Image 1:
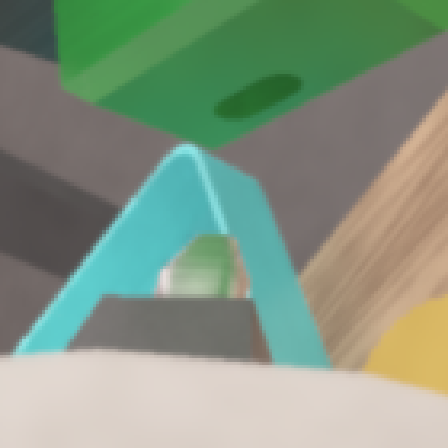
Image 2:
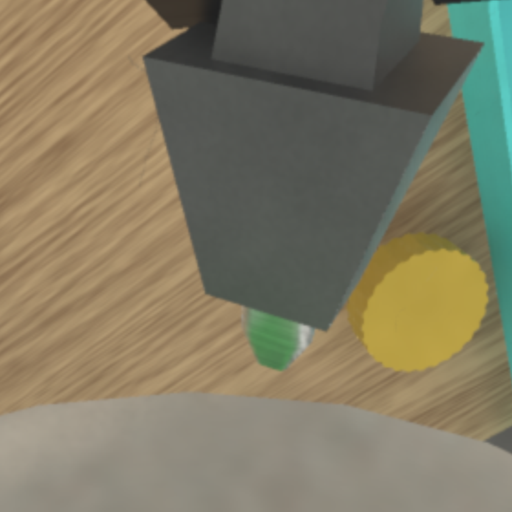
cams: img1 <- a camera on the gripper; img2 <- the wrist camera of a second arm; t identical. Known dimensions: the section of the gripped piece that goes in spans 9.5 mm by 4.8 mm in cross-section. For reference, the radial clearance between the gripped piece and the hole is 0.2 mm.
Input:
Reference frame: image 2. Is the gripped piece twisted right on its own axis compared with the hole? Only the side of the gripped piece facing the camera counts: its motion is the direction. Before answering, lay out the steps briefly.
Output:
Across its leading end, its midline runs from x=256, y=357 to x=287, y=367
Matched to the hole, that would run from x=255, y=362 to x=288, y=363
So it's rolled about 27° left
So: No
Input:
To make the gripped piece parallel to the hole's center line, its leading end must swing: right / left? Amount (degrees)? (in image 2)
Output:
3° right
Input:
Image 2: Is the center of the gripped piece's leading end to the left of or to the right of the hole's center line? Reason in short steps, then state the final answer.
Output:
Leading end at x=272, y=362, hole at x=218, y=449
Gap along the axis ≈ 12.4 mm
Pushed straight in, it lands at x=267, y=449
Its miss has a component of 49.3 px right
Scale that way ≈ 7.11 px/mm
Offset = 49.3 / 7.11 = 6.9 mm
So: Right
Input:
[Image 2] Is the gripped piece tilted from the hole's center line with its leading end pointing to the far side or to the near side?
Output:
Far side
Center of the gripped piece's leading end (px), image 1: x=215, y=241
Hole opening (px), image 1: x=257, y=97
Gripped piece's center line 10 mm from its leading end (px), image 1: x=193, y=321
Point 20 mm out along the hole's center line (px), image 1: x=275, y=293
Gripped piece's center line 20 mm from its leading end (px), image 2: x=293, y=217
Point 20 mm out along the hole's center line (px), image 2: x=220, y=303
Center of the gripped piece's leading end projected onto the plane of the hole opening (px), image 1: x=205, y=126
